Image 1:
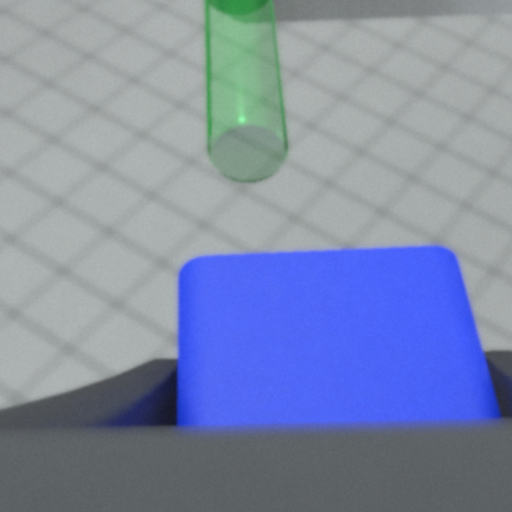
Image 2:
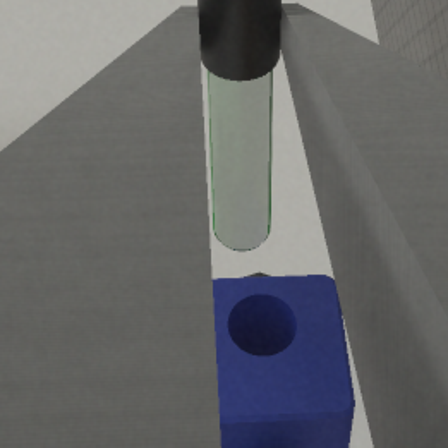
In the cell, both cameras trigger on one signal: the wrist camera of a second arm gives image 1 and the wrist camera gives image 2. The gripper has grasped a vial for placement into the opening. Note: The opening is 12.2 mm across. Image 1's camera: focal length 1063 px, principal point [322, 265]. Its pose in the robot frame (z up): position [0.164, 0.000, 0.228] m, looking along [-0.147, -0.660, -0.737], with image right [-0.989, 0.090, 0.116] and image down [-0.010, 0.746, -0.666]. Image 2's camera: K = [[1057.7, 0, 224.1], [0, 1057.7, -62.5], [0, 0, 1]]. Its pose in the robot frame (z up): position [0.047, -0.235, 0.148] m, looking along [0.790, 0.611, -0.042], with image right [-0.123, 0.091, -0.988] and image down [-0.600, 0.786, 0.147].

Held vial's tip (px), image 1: [248, 154]
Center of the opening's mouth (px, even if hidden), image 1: [283, 323]
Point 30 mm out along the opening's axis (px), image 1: [266, 146]
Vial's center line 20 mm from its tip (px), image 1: [242, 58]
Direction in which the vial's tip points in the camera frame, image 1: [0.09, 0.69, -0.71]
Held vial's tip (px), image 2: [241, 229]
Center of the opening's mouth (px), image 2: [262, 324]
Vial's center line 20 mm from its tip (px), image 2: [241, 147]
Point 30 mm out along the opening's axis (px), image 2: [266, 216]
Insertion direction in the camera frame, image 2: [0.00, 0.79, 0.61]
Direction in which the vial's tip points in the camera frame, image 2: [0.02, 0.79, 0.61]
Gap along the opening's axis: 23.6 mm
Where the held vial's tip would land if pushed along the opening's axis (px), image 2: [240, 312]
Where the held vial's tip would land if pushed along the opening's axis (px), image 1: [258, 299]
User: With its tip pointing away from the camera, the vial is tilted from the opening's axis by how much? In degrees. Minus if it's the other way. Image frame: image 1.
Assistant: 1
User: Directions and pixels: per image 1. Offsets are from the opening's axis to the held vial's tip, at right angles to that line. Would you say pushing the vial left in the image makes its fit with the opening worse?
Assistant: Yes
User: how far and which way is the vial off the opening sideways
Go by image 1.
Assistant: 2.3 mm left
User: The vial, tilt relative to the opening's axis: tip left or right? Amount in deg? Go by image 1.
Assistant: 0 deg
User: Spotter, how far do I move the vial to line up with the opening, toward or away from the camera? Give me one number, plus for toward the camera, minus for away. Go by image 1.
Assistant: -3.8 mm
